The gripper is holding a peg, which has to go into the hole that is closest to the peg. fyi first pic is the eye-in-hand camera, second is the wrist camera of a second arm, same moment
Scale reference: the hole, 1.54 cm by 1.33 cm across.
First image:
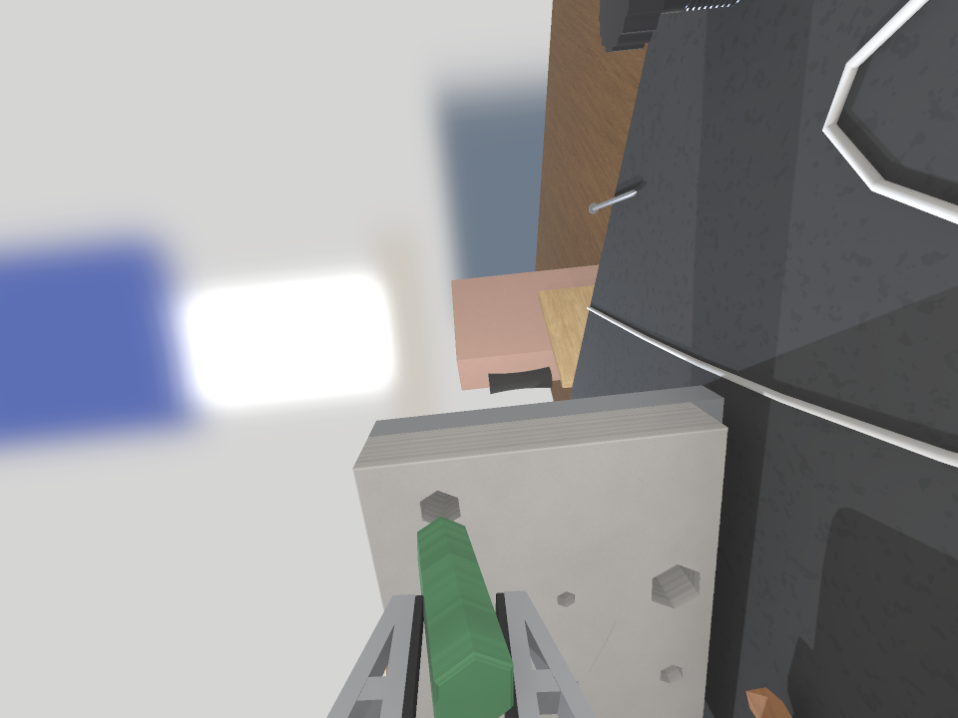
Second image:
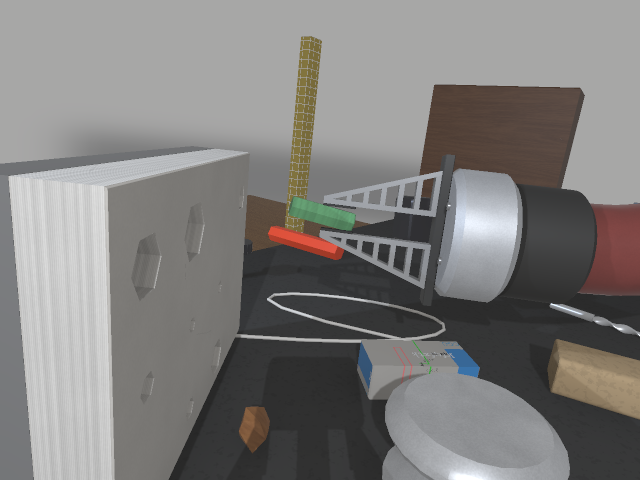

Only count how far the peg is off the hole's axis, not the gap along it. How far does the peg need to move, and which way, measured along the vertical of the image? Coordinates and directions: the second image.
1 mm toward the top

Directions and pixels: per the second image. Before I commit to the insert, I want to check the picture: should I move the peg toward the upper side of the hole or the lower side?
Move it toward the upper side in the picture.

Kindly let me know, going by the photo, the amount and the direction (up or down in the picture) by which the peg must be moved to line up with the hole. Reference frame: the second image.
Up, 1 mm

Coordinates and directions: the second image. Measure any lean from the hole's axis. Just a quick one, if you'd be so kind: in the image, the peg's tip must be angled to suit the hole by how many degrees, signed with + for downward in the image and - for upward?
+10°

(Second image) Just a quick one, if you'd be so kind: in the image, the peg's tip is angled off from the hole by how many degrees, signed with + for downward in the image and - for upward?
-10°

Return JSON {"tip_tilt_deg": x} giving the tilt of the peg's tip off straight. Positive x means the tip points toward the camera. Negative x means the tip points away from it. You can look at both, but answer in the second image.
{"tip_tilt_deg": 11}

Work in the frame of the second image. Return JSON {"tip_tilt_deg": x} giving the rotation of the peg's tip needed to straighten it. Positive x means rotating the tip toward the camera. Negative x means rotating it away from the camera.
{"tip_tilt_deg": -11}

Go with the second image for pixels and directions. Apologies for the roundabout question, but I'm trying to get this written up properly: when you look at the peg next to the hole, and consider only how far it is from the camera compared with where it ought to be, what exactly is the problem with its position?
It's too far from the camera

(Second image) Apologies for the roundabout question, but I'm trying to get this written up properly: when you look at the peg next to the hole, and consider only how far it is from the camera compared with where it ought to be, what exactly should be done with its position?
Move it closer to the camera

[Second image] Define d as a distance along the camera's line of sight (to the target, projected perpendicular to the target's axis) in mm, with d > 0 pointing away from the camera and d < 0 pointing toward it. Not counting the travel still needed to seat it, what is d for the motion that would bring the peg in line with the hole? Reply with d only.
-13
